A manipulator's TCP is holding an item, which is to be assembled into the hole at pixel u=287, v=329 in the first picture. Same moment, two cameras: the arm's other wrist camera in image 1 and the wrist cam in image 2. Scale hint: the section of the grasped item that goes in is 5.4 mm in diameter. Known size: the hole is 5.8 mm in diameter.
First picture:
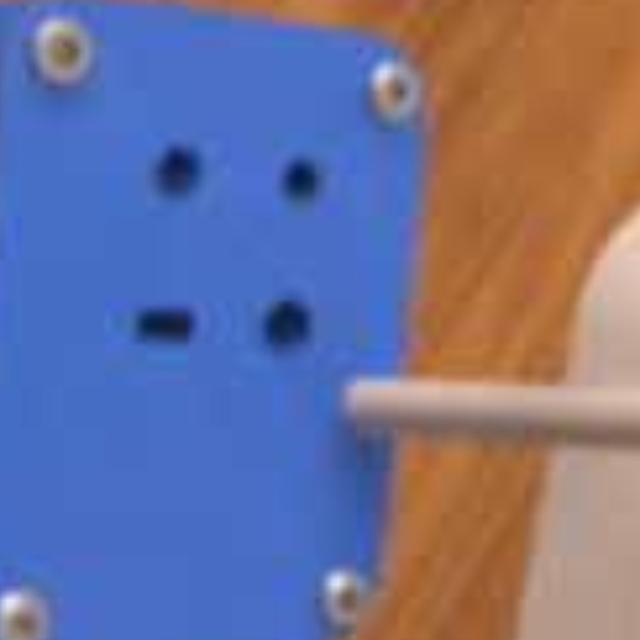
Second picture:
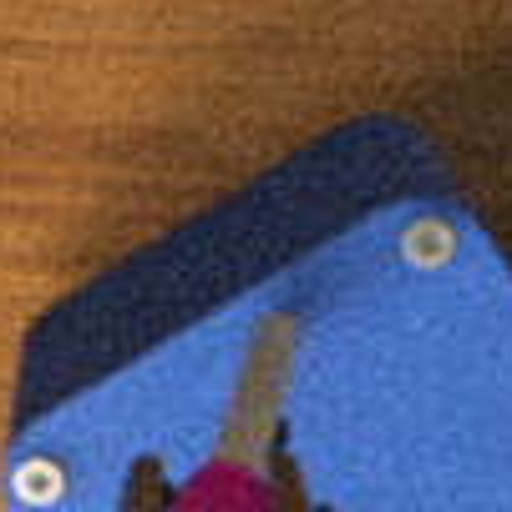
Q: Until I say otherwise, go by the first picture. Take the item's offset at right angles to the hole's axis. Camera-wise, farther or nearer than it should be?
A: Farther
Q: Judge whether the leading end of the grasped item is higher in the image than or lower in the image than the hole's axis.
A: Lower
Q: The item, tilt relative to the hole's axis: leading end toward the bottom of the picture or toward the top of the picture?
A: Down
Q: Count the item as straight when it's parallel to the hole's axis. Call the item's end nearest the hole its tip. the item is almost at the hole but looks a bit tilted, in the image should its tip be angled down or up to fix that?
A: its tip should be angled up.
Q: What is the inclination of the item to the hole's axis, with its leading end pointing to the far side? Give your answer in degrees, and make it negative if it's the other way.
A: -5
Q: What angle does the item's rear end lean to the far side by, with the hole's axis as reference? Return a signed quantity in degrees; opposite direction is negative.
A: +5
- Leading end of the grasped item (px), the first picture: [360, 406]
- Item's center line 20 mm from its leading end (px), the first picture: [514, 414]
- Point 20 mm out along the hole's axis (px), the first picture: [424, 357]
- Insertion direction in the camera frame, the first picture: [-0.59, -0.21, 0.78]
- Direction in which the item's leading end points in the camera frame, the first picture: [-0.68, -0.09, 0.73]
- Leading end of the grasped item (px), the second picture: [274, 333]
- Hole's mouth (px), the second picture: [264, 433]
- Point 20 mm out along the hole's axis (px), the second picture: [276, 505]
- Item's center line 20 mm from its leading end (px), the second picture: [257, 394]
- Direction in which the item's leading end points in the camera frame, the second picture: [0.10, -0.34, 0.94]
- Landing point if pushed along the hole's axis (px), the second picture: [274, 332]
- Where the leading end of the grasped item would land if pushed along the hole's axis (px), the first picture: [356, 406]
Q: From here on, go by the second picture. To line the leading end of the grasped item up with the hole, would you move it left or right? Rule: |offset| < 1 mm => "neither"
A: Left
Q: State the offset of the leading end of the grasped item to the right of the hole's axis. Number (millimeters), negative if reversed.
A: +3.2
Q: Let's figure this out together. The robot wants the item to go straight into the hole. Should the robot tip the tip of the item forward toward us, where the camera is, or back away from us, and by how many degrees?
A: Forward toward us, 3 degrees.
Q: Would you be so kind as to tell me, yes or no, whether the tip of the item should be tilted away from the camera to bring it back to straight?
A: No
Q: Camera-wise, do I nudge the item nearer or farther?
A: farther
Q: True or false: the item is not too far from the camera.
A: True
